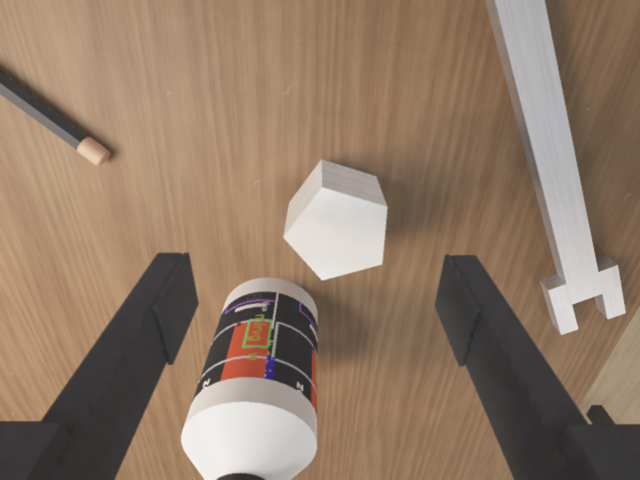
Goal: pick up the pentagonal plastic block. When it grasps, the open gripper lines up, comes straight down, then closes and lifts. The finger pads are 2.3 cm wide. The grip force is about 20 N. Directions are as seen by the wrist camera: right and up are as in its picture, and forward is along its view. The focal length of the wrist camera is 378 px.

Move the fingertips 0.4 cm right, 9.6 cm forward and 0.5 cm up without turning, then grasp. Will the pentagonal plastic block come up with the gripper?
No
